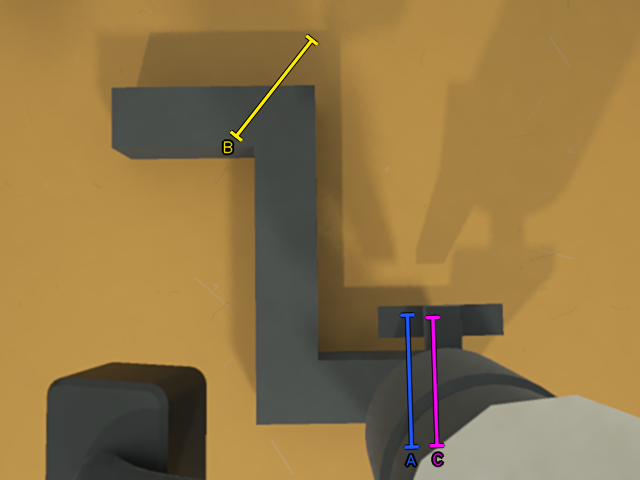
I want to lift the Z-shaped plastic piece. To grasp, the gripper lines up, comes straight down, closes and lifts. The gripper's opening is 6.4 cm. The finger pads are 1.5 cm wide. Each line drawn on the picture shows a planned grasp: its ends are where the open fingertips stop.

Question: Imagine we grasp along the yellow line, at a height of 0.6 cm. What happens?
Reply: A finger hits the Z-shaped plastic piece on the way in.
